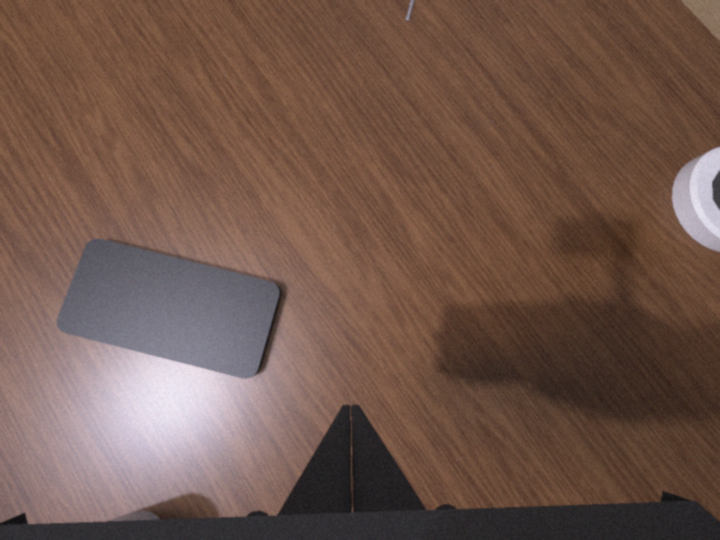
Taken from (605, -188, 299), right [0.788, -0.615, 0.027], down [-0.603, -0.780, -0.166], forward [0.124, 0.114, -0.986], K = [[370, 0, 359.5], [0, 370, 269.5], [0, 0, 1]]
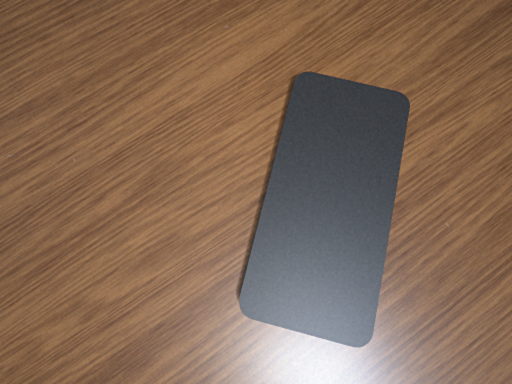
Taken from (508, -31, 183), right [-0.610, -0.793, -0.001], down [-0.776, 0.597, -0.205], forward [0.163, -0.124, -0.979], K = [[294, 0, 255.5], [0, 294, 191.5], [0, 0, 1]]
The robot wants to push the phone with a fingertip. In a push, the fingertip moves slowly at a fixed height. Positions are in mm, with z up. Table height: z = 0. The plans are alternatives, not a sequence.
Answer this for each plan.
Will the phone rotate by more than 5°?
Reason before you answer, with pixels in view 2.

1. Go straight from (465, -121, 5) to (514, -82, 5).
Center of mass: (328, 197)
Path: (416, 219) to (314, 194)
The line of the push goes through the center of mass.
That leaves almost no lever to turn it.
Answer: No

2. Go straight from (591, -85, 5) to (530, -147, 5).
Center of mass: (328, 197)
Path: (243, 100) to (375, 115)
Looking along the push, its line passes 58 mm left of the center of mass.
Pushing on the left turns it clockwise.
Answer: Yes

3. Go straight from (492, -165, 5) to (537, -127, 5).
Center of mass: (328, 197)
Path: (436, 142) to (344, 124)
Looking along the push, its line passes 49 mm right of the center of mass.
Pushing on the right turns it counterclockwise.
Answer: Yes

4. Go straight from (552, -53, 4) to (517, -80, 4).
Center of mass: (328, 197)
Path: (240, 175) to (309, 193)
The line of the push goes through the center of mass.
That leaves almost no lever to turn it.
Answer: No
